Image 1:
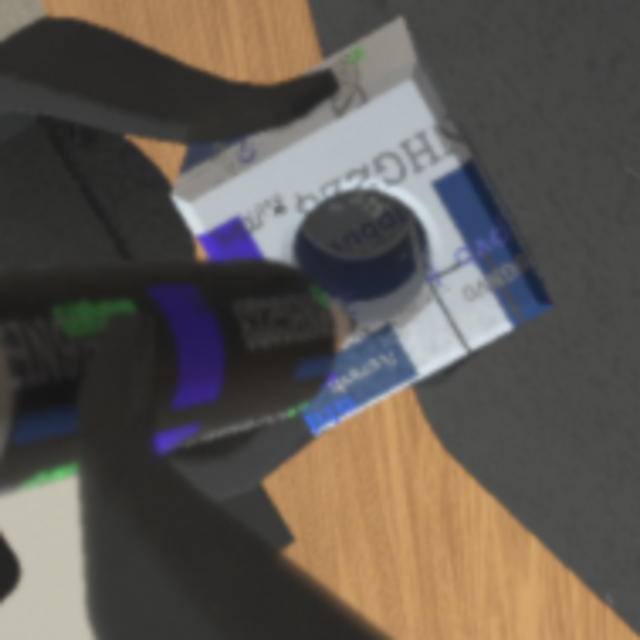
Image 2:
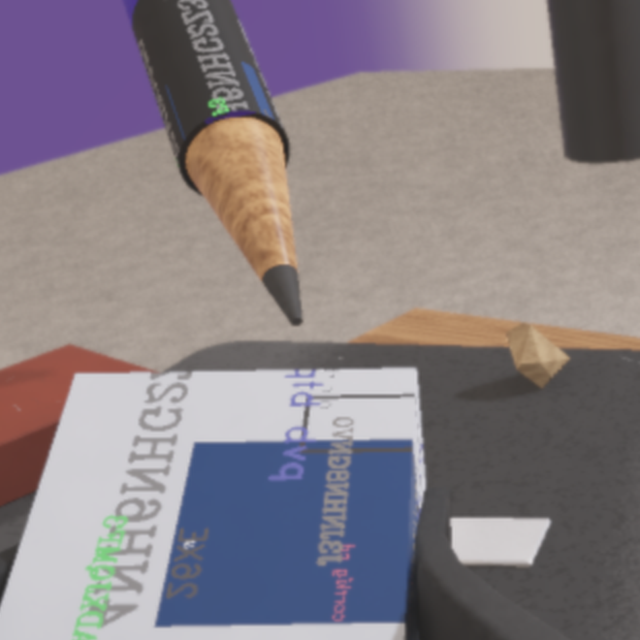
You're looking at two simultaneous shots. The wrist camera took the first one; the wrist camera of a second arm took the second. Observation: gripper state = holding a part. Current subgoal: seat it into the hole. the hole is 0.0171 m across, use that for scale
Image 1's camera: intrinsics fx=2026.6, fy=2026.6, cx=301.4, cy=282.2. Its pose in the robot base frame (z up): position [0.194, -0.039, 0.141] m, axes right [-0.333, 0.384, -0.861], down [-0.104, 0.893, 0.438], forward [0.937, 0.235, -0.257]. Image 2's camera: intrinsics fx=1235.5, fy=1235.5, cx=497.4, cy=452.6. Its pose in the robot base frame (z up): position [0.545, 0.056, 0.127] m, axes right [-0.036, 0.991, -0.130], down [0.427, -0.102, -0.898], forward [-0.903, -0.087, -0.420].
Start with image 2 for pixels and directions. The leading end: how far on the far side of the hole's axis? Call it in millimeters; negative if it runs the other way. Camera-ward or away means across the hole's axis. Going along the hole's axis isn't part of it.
-3

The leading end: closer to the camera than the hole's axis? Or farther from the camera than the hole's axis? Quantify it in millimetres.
closer, 3 mm
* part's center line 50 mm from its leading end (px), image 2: [205, 79]
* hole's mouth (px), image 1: [361, 259]

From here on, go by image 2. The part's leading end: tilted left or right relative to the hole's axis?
right
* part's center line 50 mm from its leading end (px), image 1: [193, 349]
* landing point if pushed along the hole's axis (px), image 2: [277, 451]
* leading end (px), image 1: [350, 325]
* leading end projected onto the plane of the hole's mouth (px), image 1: [347, 274]

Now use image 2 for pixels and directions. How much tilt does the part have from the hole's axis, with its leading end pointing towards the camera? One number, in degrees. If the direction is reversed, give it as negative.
-3

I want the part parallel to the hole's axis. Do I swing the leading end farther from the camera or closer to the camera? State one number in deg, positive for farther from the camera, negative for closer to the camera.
-3
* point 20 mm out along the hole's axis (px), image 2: [291, 348]
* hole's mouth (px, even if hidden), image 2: [273, 466]
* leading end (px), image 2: [296, 322]

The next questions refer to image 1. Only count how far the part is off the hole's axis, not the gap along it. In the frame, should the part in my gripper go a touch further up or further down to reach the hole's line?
up

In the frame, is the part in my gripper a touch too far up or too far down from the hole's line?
down
